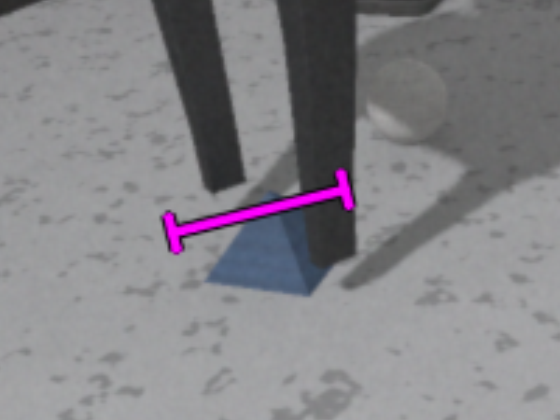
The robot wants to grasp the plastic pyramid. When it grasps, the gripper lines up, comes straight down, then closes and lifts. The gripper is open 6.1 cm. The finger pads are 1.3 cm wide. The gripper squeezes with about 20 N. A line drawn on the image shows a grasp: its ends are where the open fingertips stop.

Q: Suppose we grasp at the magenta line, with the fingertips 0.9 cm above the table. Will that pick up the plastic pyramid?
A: No
